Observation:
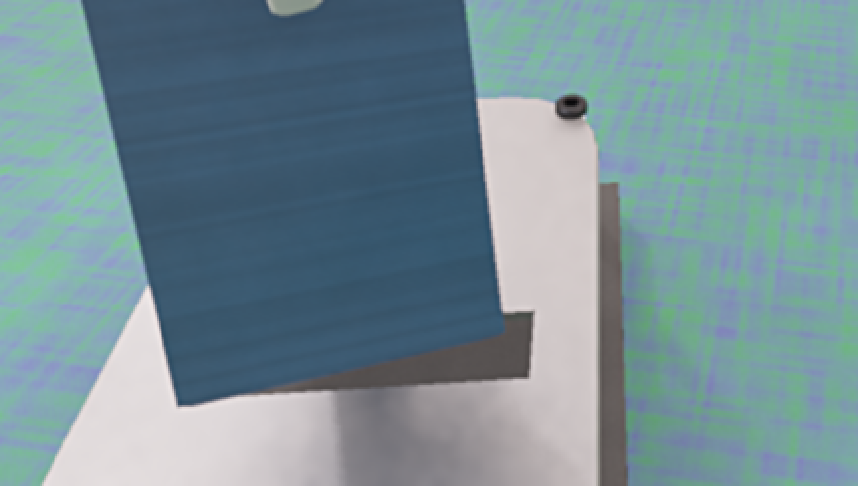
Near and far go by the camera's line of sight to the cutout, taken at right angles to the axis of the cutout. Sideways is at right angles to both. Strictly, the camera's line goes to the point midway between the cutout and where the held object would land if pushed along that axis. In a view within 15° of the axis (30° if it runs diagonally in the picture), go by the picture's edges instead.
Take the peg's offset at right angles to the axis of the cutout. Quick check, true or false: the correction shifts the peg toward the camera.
False
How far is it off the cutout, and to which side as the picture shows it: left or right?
8.5 mm to the left
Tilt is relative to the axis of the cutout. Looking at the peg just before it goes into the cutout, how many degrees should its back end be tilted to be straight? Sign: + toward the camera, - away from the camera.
+15°
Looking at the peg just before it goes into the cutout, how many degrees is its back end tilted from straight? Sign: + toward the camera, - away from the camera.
-15°
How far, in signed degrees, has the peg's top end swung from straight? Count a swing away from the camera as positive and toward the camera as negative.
+15°
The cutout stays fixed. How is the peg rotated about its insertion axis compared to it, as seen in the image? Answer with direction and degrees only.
counterclockwise 14 degrees
